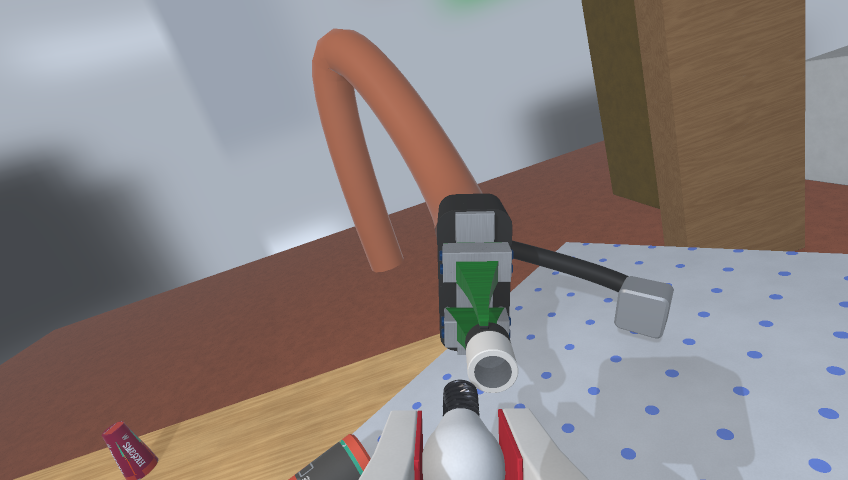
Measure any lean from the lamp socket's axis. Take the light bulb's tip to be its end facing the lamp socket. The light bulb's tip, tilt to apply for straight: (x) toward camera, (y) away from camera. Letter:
y

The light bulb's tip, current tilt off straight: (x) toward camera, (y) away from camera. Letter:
x

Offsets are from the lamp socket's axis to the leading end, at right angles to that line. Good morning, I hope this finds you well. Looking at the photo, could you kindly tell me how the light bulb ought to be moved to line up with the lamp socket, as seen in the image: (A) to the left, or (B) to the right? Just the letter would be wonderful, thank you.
B

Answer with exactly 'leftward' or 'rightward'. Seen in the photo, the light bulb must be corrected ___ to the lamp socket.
rightward

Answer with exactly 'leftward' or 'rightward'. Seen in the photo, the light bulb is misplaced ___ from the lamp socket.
leftward

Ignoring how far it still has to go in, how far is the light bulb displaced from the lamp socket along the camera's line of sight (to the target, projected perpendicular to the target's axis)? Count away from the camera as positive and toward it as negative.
+6 mm
